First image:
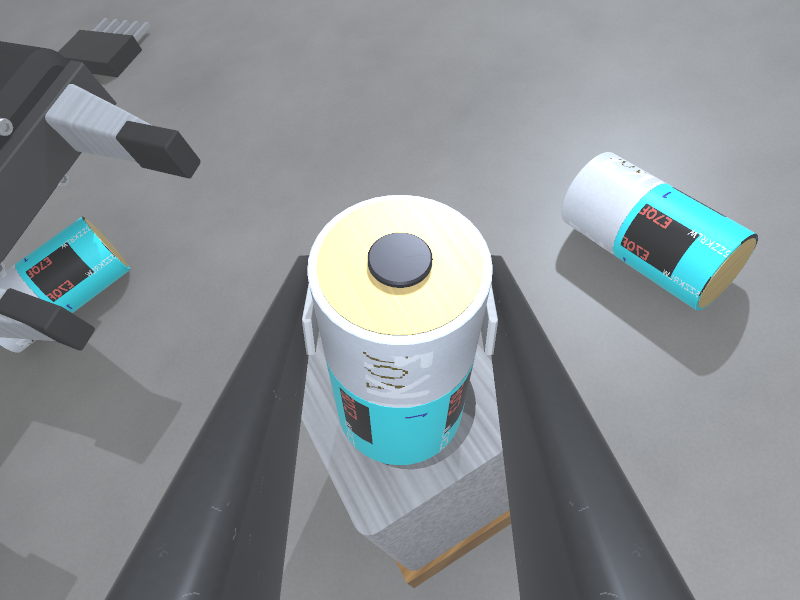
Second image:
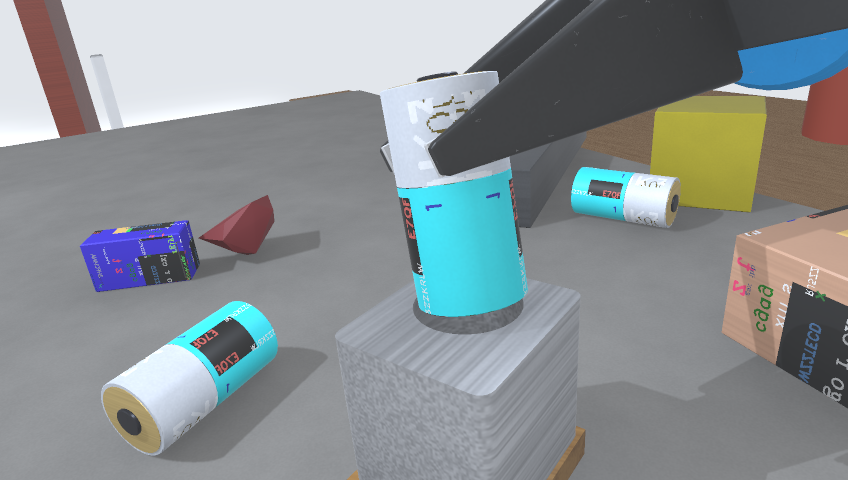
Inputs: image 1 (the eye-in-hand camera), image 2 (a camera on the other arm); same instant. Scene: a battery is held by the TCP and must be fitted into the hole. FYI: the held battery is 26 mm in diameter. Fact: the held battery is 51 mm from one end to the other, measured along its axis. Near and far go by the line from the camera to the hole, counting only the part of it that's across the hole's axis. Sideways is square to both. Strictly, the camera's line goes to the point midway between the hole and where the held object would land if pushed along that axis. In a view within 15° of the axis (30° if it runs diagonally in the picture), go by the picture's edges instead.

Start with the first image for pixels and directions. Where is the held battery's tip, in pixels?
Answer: (400,404)
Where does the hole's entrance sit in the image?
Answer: (412,406)
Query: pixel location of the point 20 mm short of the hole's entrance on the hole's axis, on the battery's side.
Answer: (391,365)
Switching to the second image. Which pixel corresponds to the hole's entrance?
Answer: (467,303)
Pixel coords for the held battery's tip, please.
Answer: (472,297)
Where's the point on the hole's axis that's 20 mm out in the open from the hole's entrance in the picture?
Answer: (463,227)
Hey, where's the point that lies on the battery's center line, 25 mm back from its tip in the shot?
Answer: (456,193)
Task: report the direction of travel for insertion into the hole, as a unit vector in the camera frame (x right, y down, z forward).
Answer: [0.08, 0.91, 0.40]
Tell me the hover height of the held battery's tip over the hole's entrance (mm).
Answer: 2.7
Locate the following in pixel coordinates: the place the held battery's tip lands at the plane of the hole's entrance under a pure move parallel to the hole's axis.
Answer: (473,307)
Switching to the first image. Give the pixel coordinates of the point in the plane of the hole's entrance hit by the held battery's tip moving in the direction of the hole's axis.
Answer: (402,409)
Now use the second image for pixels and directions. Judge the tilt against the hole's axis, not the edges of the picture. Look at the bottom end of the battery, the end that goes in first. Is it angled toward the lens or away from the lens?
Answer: toward
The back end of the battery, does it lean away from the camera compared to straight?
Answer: Yes
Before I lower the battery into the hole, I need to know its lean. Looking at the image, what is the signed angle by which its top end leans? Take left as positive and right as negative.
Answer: 5.9°
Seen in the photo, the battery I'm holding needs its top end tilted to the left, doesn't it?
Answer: No
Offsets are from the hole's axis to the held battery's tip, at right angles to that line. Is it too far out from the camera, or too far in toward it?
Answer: Too far in toward the camera, 1.8 mm.
